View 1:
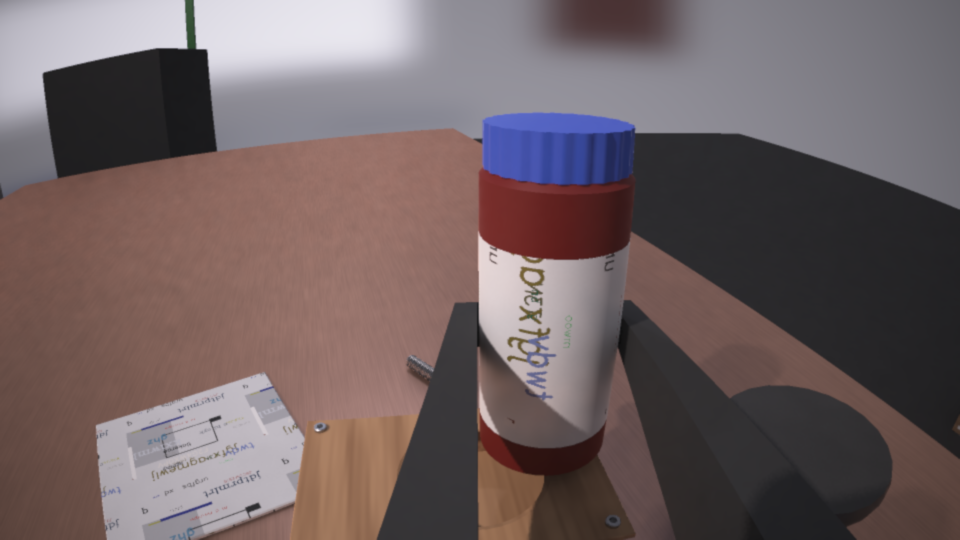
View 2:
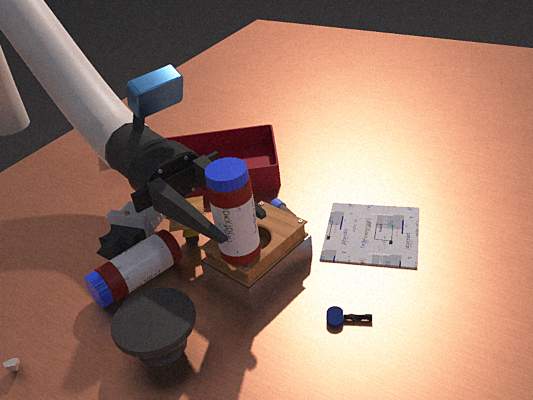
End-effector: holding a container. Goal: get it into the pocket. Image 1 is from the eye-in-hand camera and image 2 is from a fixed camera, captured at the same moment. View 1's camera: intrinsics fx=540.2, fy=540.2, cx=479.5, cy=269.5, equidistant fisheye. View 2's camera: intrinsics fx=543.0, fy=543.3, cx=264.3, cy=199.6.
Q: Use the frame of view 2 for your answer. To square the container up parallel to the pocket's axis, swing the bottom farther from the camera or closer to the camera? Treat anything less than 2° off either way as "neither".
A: neither
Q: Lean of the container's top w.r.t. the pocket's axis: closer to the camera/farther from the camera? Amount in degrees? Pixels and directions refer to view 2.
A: 0°
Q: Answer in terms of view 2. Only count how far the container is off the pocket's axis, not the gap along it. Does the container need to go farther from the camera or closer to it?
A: Farther from the camera, by 24 mm.
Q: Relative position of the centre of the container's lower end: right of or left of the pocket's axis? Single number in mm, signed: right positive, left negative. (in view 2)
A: -12
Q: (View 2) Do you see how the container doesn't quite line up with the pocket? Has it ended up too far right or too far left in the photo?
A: It's ended up too far left.
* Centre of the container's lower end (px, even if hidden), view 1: (541, 436)
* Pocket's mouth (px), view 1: (473, 471)
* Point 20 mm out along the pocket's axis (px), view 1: (472, 424)
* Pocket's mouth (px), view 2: (250, 237)
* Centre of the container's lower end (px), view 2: (241, 252)
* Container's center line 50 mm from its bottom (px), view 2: (234, 214)
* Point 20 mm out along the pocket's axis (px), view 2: (248, 223)
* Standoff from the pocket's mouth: 3 mm
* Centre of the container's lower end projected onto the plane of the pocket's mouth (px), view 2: (241, 254)
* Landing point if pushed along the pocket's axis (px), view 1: (541, 442)
